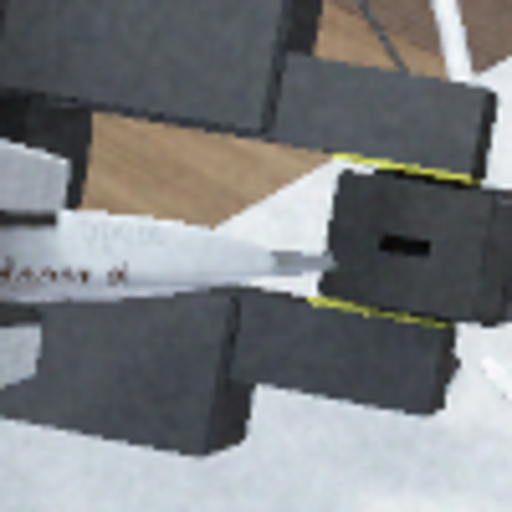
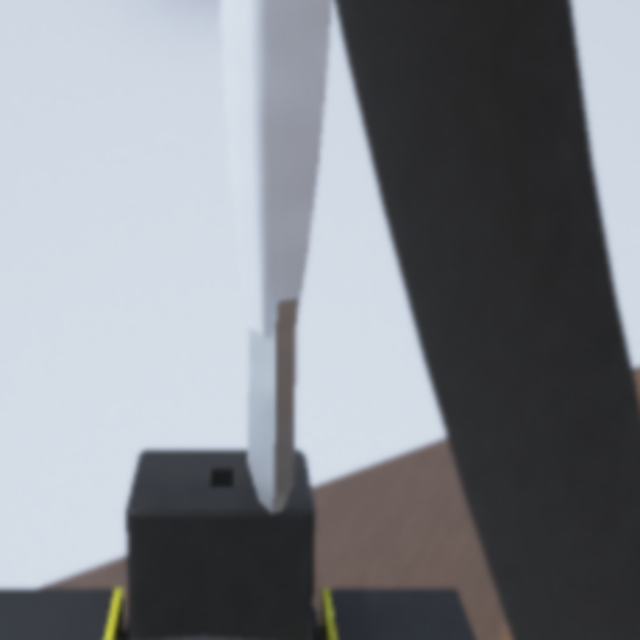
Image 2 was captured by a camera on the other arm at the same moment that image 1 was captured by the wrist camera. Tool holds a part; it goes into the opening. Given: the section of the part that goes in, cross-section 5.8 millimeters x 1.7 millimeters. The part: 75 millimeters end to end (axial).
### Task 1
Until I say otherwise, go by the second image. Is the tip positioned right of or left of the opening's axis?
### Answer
right
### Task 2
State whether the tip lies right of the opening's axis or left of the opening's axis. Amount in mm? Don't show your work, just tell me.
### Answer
right, 4.3 mm
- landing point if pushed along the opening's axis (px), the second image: (270, 509)
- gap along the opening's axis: 0.3 mm
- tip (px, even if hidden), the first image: (322, 266)
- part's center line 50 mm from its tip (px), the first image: (51, 256)
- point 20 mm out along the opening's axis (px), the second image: (220, 253)
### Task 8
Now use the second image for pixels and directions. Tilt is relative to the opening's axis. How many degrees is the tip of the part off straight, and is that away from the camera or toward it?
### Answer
6°, away from the camera
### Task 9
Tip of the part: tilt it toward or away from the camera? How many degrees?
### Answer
Toward, 6°
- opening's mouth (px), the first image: (404, 246)
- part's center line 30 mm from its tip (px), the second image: (273, 138)
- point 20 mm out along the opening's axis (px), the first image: (354, 243)
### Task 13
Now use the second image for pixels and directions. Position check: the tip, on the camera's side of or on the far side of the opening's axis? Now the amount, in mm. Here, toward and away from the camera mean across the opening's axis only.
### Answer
camera's side, 9.6 mm
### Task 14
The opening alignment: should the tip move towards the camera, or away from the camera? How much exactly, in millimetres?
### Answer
away, 9.6 mm
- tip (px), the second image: (270, 505)
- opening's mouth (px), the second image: (221, 477)
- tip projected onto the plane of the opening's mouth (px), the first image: (323, 266)
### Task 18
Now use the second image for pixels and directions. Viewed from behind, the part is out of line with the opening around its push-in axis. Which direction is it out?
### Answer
Counterclockwise
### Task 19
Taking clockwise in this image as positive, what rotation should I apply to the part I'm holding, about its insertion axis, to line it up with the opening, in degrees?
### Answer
+21°
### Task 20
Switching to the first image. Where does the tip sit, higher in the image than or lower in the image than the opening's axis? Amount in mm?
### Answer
lower, 2.6 mm
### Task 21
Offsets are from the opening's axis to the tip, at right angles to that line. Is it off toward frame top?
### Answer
No
